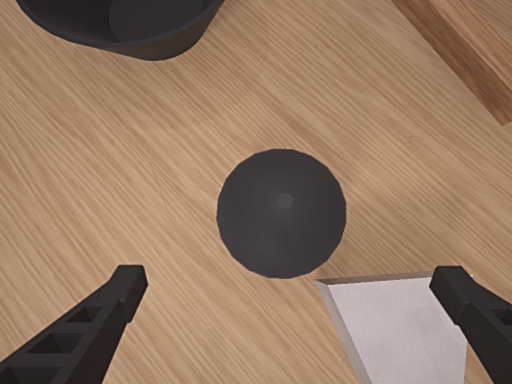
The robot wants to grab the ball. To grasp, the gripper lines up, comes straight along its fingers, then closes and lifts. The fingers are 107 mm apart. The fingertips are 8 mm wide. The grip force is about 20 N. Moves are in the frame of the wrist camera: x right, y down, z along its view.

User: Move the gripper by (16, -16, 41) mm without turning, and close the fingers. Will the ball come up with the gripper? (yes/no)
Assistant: yes
